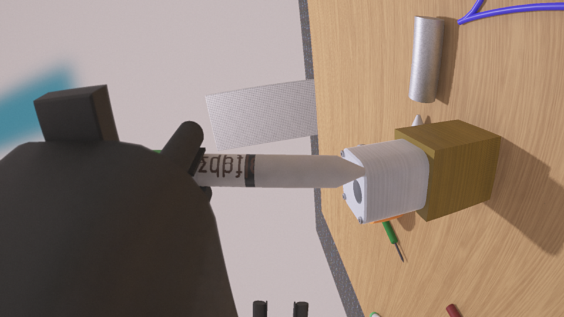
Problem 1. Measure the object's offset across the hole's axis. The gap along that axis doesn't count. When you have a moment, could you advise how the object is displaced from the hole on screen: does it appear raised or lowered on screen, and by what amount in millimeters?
Raised, 10 mm
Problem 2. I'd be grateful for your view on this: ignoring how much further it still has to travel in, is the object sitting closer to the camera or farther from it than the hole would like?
closer
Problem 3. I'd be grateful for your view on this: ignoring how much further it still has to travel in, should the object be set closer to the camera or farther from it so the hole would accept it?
farther
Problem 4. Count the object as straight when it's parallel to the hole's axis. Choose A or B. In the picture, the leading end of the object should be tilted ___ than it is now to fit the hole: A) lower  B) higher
B
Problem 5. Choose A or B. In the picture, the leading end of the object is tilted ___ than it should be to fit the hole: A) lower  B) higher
A
